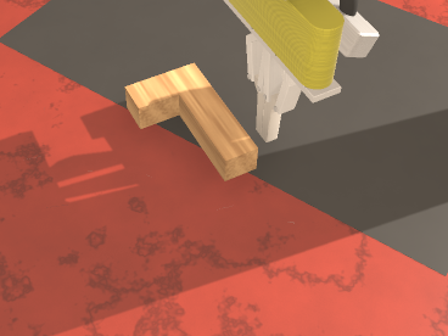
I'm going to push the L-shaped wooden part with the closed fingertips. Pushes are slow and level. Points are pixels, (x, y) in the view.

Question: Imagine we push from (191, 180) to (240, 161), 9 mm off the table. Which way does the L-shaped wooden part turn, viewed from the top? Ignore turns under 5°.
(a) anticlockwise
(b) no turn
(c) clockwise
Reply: a
